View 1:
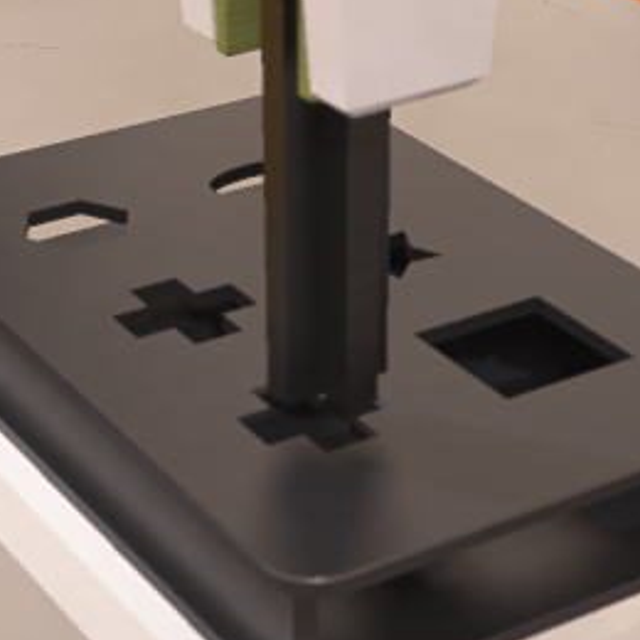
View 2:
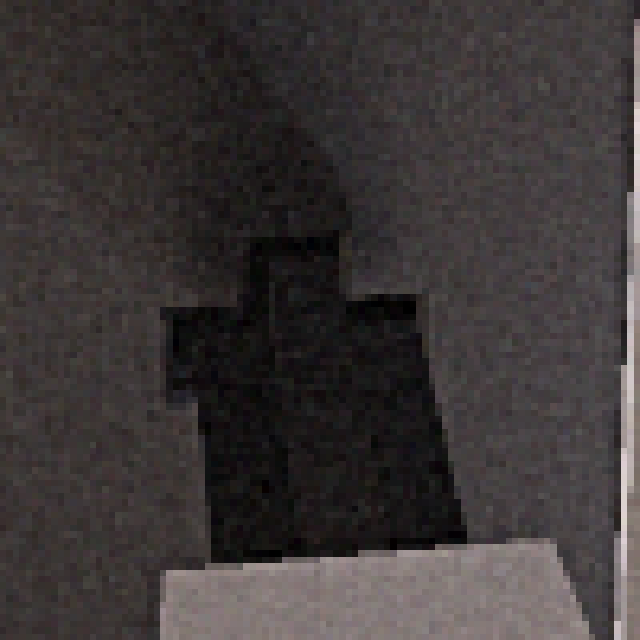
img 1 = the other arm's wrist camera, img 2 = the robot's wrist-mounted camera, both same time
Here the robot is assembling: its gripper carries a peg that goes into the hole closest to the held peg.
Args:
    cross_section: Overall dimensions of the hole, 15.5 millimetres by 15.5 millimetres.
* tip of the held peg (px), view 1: (327, 380)
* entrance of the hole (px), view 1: (313, 412)
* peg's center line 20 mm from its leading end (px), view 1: (327, 219)
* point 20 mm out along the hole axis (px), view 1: (313, 256)
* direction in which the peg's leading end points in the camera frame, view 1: [0.01, 0.88, 0.48]
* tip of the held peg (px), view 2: (306, 355)
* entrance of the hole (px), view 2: (295, 349)
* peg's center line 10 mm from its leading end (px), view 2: (321, 452)
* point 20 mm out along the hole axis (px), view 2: (325, 544)
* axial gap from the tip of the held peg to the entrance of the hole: 5.8 mm
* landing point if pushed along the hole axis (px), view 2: (298, 304)
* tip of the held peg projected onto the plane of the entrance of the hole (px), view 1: (327, 425)
